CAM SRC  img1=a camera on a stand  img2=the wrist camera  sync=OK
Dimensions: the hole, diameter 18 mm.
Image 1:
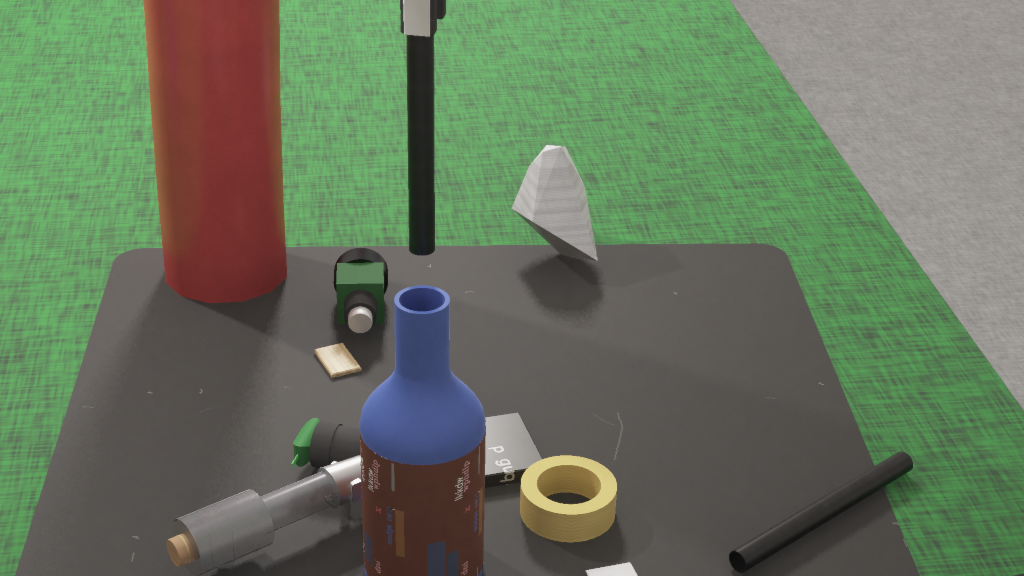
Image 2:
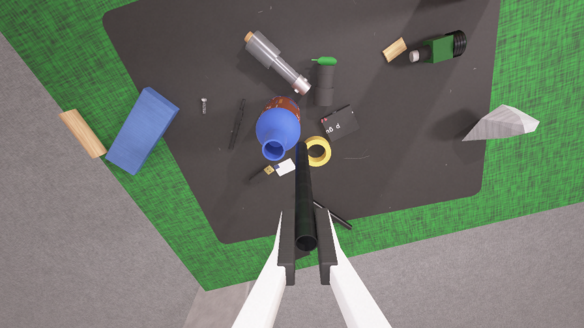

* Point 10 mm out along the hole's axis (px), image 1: [421, 277]
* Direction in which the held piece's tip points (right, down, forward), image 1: [-0.02, 0.86, 0.51]
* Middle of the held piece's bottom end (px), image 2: [301, 147]
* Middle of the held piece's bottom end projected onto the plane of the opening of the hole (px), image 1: [422, 266]
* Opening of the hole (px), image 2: [273, 150]
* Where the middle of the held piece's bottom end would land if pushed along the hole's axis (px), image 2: [301, 143]
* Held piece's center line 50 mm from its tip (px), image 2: [302, 173]
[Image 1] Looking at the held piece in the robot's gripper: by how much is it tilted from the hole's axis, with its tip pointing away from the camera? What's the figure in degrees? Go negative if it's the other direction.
-0.1
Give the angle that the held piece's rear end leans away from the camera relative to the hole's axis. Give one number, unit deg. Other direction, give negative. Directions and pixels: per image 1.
0.1
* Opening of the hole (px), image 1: [422, 299]
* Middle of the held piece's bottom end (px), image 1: [421, 249]
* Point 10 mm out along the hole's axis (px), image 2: [272, 154]
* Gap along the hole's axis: 8 mm
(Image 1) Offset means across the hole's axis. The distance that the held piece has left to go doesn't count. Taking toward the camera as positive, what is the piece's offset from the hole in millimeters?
-26 mm
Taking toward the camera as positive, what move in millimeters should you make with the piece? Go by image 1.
26 mm
